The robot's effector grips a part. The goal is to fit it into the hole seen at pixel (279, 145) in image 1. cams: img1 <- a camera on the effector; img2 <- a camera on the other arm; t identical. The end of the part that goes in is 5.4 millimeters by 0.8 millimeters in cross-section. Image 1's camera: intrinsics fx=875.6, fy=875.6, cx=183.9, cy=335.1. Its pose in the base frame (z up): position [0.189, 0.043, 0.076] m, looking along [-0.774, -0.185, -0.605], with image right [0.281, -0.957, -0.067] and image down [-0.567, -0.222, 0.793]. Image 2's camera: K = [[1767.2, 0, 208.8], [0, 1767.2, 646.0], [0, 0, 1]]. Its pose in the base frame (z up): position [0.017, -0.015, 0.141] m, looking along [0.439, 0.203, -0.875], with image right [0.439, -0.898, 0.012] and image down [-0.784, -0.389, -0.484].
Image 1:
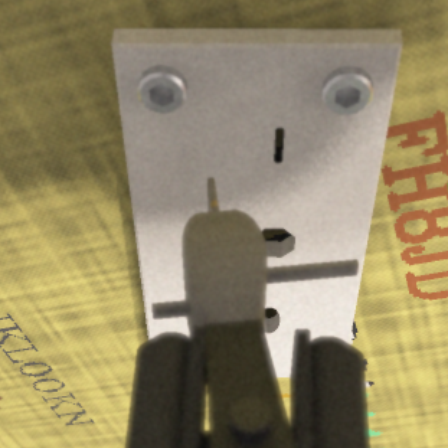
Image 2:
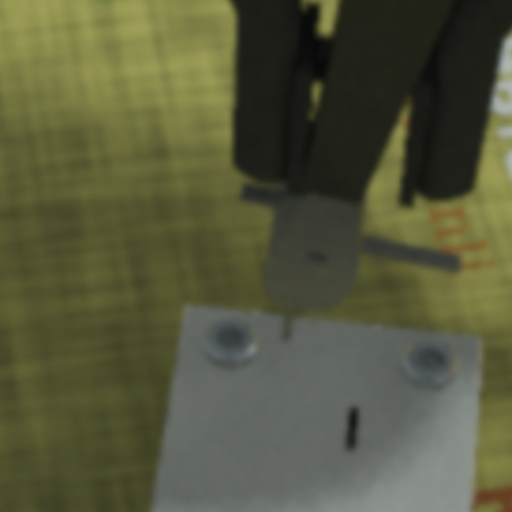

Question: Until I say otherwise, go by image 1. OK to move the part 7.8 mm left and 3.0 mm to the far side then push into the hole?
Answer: No. That move goes the wrong way. Tilt the part's tail end 9° left, pivoting on its tip. Shift the part 7.8 mm right and 3.0 mm to the far side. Then guide it straight in.
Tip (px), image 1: (211, 194)
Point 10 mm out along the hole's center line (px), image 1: (278, 202)
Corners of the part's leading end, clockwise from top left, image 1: (206, 177), (214, 176), (215, 211), (208, 211)
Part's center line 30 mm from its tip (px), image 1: (244, 417)
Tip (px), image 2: (287, 321)
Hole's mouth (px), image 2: (352, 428)
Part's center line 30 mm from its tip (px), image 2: (358, 98)
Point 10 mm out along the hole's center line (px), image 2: (360, 368)
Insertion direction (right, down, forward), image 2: [-0.01, 0.48, 0.88]
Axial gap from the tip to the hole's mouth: 12.2 mm
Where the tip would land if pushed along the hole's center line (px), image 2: (281, 396)
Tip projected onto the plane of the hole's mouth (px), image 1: (216, 124)
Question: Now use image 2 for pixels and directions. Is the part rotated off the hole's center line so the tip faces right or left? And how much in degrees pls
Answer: Left, 9°
